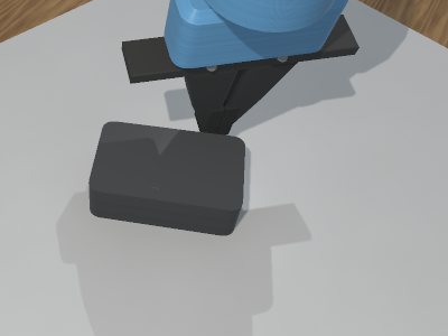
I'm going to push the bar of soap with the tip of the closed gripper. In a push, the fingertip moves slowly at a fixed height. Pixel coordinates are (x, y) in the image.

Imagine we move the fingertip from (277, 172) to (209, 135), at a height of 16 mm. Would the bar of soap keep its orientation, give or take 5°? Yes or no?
No
